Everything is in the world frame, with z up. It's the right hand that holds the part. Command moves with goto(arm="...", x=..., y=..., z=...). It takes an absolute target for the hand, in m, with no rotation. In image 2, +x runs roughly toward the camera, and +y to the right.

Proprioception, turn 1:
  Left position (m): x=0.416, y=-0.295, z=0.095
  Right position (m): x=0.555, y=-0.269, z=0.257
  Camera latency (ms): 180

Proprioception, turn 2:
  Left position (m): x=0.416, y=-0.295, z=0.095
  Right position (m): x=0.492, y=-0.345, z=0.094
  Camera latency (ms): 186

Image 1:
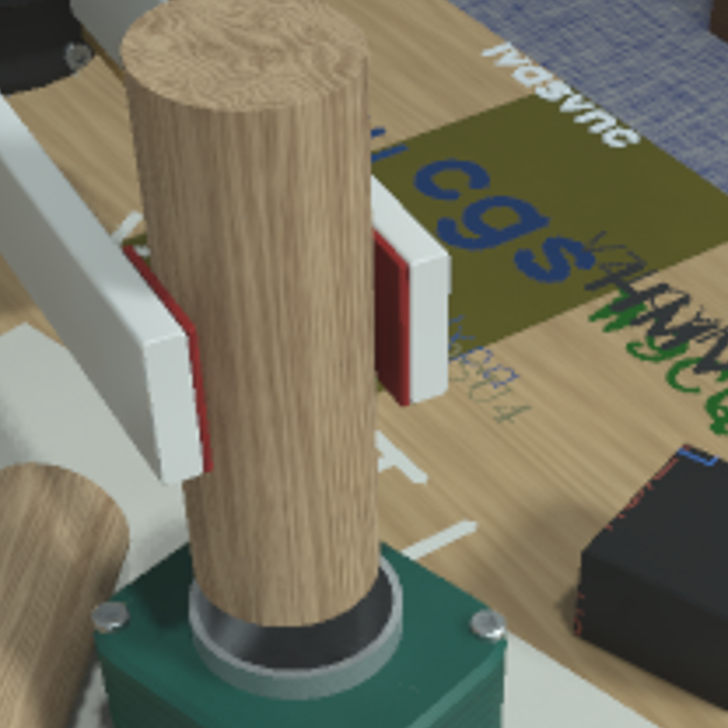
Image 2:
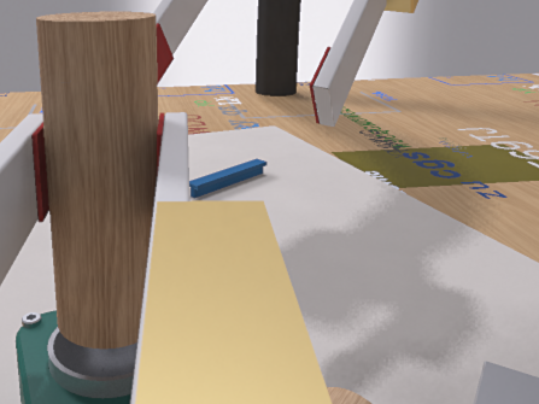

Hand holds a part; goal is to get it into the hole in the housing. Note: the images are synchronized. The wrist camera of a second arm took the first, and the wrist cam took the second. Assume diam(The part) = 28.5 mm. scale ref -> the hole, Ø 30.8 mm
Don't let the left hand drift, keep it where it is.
goto(arm="left", x=0.416, y=-0.295, z=0.095)

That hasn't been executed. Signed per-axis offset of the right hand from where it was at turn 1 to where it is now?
x=-0.063, y=-0.076, z=-0.163

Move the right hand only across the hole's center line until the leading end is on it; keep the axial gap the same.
goto(arm="right", x=0.491, y=-0.346, z=0.094)
